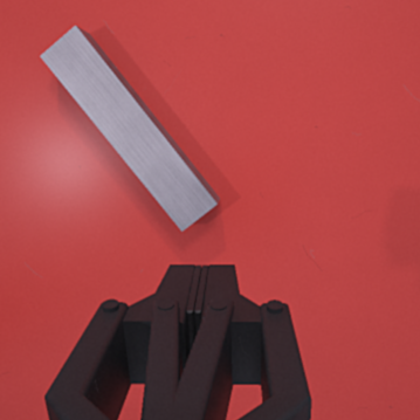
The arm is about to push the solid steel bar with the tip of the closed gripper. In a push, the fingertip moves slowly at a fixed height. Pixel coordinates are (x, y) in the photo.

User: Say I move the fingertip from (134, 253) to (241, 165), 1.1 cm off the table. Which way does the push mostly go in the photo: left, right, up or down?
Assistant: right

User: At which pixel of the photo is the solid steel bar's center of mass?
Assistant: (135, 131)

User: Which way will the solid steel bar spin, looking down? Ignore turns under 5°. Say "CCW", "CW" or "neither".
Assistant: CCW
